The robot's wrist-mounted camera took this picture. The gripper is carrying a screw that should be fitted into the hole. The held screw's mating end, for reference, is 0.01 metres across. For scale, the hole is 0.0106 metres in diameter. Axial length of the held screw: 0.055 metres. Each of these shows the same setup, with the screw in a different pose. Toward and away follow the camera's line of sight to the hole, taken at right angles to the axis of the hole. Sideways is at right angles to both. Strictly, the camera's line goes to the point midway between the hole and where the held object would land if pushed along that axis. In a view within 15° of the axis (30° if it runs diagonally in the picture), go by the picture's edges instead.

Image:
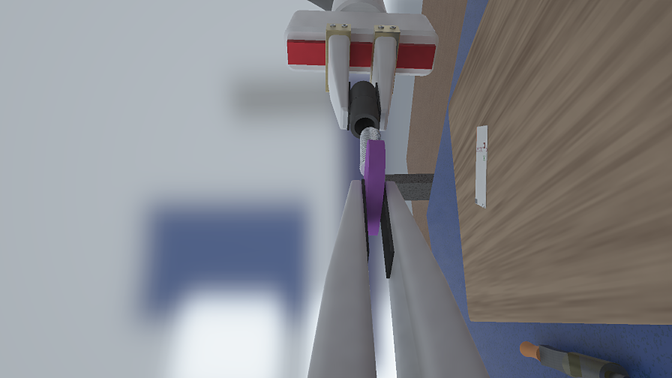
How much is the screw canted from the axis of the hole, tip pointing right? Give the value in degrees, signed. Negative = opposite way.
1

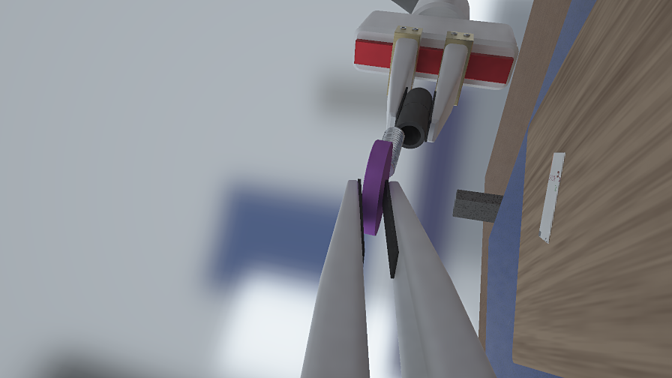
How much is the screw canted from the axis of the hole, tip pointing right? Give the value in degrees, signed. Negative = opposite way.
0

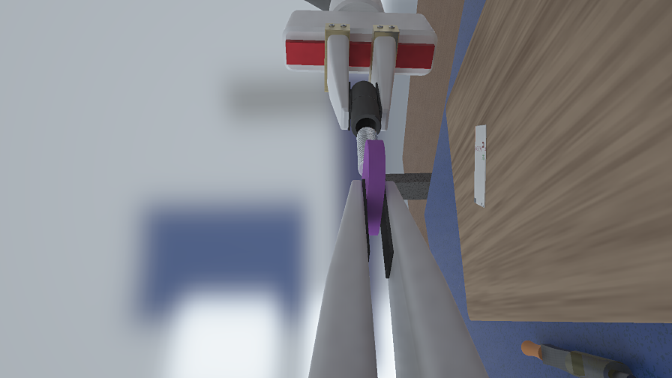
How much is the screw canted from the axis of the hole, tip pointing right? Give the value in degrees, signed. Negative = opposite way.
0

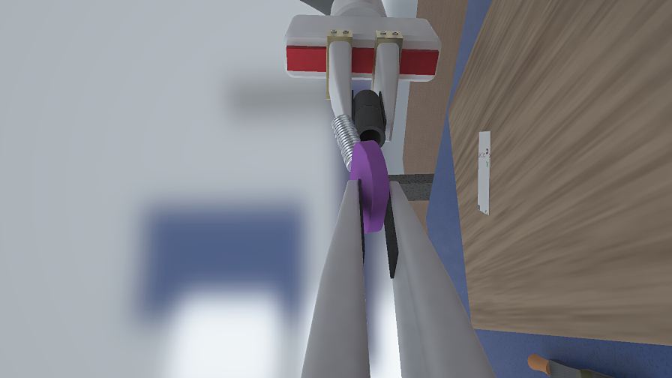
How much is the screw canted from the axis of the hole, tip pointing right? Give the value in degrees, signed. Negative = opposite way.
-14

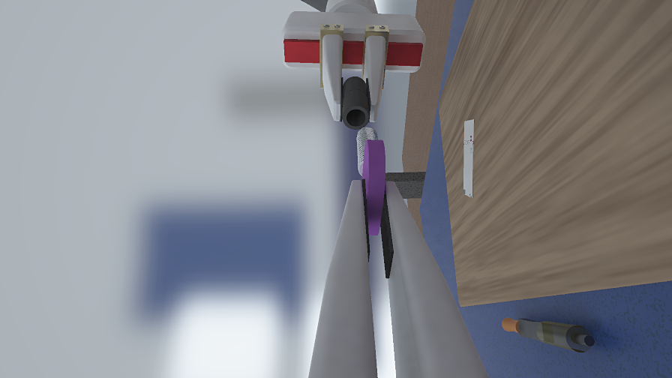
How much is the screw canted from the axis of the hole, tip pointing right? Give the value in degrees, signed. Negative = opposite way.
0

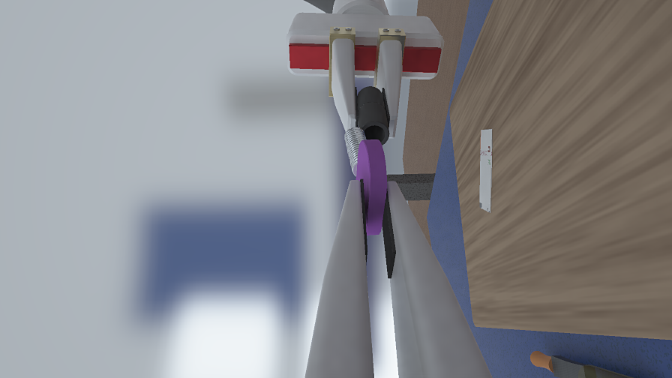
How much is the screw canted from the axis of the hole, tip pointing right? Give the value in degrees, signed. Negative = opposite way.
-7

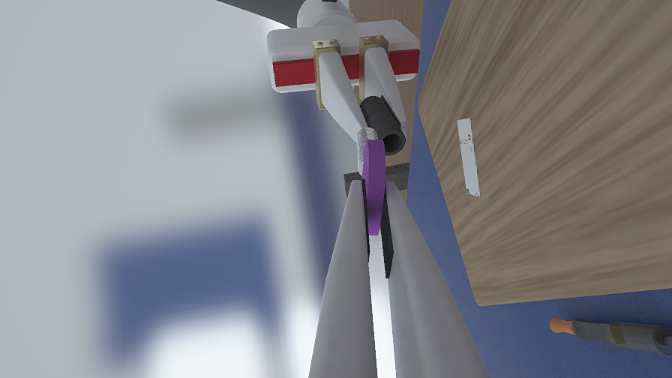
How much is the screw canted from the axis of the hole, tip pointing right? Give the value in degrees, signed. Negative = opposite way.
10

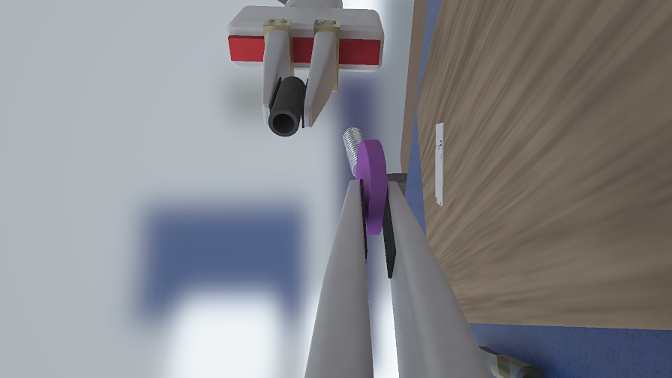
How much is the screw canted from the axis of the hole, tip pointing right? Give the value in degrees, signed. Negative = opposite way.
-8
